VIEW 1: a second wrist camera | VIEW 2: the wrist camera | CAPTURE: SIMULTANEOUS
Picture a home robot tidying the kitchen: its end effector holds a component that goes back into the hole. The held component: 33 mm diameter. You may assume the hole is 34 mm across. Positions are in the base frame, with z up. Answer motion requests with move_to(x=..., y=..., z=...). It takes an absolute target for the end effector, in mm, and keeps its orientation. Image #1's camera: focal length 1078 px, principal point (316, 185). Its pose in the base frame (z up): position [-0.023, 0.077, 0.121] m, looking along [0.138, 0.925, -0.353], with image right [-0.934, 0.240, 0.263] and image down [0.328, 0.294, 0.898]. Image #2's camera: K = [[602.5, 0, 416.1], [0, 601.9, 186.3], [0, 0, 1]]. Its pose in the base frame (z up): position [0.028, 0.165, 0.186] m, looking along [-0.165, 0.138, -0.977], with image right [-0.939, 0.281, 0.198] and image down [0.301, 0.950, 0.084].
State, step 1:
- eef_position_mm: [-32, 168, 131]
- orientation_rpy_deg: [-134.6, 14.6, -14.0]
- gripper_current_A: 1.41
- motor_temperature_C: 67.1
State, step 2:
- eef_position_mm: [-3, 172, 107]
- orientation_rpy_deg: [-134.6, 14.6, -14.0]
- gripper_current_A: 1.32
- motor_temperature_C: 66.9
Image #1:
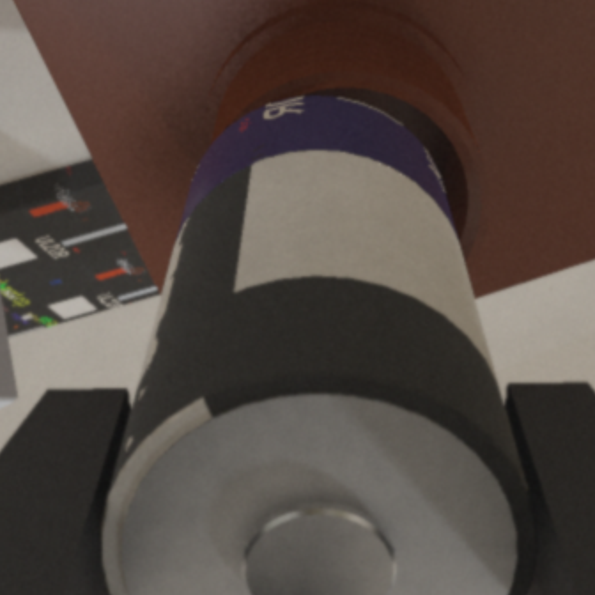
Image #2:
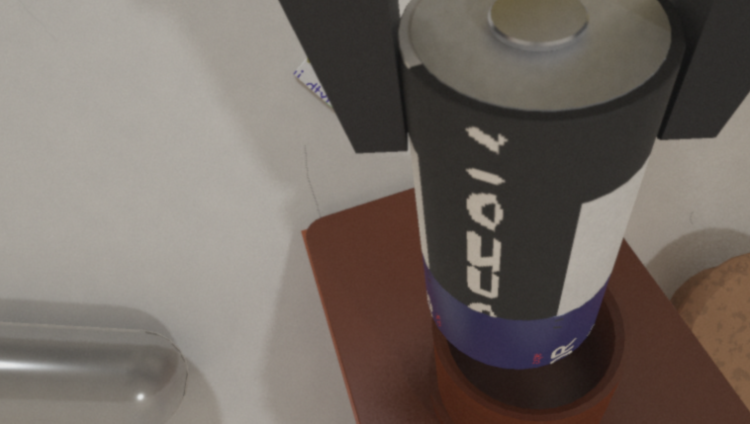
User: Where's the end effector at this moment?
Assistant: [-3, 172, 107]
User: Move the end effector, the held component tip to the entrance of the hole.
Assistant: move_to(x=-6, y=181, z=104)
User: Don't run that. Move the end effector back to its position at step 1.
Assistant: move_to(x=-32, y=168, z=131)
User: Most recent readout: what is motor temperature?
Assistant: 66.9 C
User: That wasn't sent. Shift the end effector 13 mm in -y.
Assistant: move_to(x=-3, y=159, z=107)
